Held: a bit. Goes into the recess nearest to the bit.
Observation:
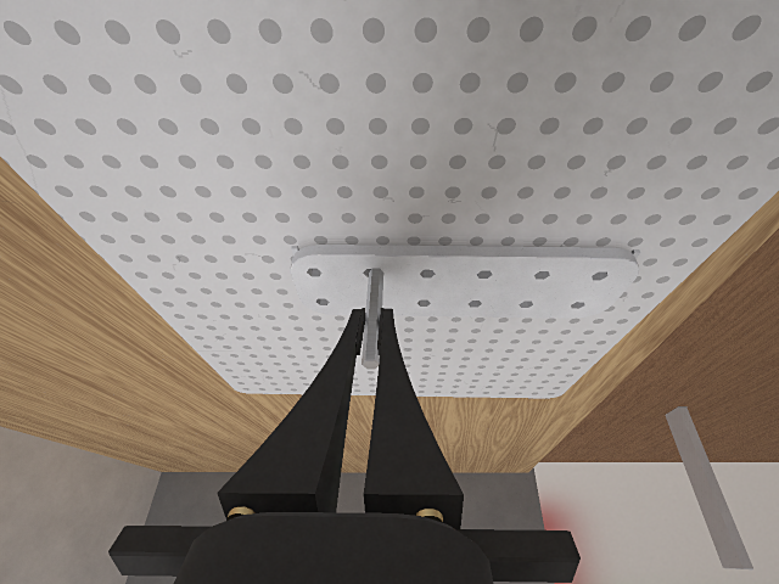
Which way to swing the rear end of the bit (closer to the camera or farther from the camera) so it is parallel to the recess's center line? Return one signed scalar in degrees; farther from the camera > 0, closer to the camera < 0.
10.7
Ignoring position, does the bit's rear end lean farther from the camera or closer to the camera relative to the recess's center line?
Closer
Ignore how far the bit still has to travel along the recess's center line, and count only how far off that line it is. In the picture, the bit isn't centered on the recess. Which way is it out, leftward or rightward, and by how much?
Rightward, 2.7 mm
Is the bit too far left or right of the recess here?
right
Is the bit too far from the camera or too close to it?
Too close to the camera, by 3.5 mm.
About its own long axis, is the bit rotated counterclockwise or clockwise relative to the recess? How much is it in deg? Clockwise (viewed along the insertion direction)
Hard to tell from this view: somewhere between 11.0 degrees clockwise and 21.0 degrees counterclockwise. A closer look or another angle would help.
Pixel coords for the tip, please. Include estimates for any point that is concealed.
x=376, y=272
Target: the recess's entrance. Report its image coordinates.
x=370, y=273
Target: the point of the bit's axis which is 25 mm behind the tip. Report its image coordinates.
x=373, y=310
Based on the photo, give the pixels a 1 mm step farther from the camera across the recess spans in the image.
1.2
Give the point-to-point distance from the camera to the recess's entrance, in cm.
19.1 cm
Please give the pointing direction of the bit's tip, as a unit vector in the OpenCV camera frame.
[0.02, -0.71, 0.70]
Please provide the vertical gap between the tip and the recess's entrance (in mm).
1.9
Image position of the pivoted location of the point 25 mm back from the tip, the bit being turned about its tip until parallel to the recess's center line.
x=374, y=316
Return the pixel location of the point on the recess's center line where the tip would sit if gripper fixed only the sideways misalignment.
x=370, y=276
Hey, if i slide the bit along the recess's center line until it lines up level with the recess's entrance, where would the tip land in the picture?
x=376, y=269
